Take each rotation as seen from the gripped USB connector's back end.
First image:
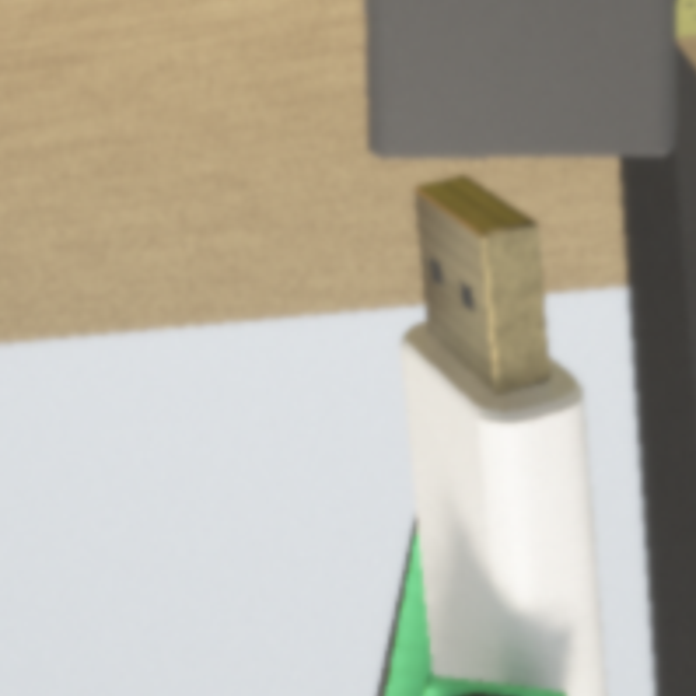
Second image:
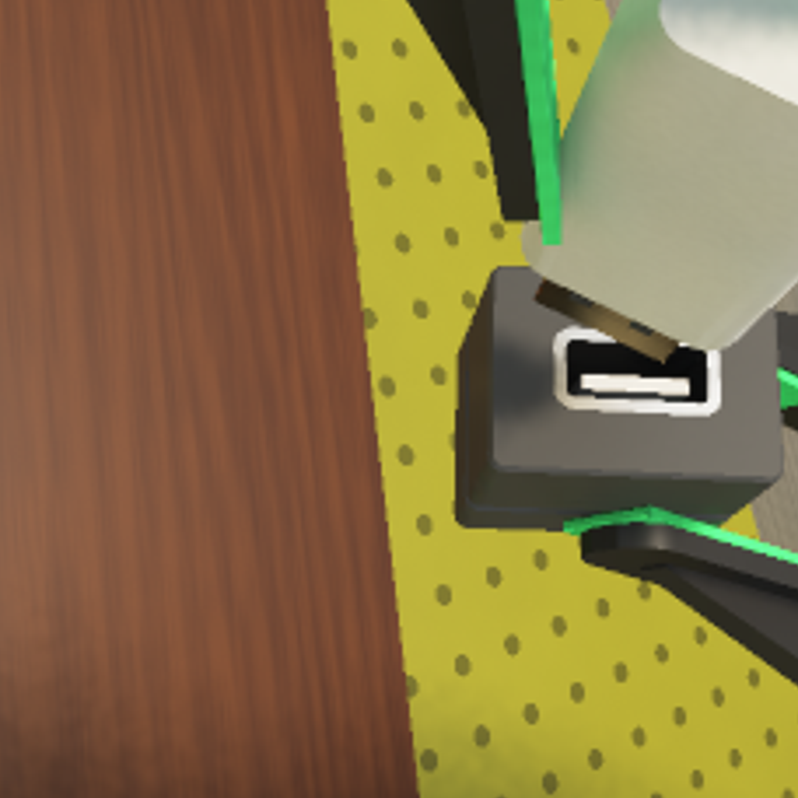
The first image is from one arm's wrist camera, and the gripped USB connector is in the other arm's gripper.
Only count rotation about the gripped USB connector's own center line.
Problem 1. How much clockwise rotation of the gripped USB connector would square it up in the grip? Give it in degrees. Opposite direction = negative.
-25.4
